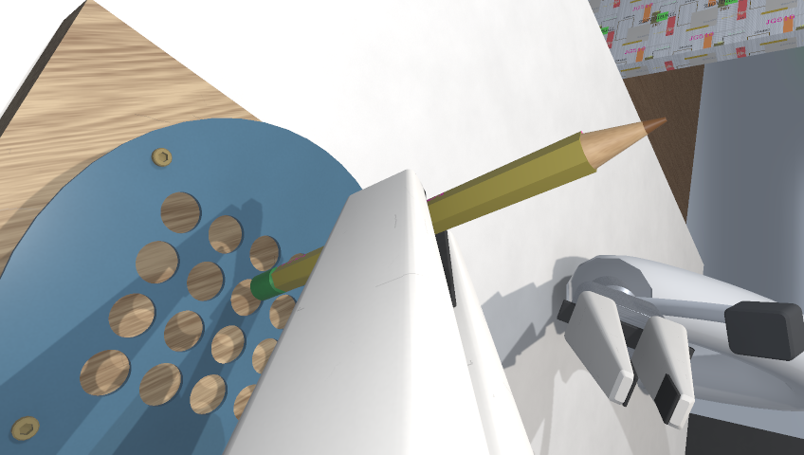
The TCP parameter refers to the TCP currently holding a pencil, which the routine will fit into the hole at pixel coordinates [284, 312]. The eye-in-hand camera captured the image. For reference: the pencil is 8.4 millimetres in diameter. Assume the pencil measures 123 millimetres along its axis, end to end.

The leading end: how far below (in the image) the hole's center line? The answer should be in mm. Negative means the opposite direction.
-6.3
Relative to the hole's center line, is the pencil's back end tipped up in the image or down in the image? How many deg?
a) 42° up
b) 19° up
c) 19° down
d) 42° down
b
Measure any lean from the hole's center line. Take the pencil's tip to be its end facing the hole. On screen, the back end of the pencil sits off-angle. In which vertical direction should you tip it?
Down
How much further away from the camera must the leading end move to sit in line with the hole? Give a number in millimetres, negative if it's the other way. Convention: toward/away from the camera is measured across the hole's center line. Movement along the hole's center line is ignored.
18.7
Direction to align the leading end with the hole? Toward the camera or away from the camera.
Away
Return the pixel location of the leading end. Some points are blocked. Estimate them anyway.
(259, 288)
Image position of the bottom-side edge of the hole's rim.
(280, 329)
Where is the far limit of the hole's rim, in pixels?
(298, 314)
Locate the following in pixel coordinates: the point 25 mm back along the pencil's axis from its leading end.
(308, 268)
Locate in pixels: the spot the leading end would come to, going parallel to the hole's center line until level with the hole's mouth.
(243, 285)
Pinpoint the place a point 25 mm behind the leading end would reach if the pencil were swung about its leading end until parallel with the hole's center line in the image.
(308, 296)
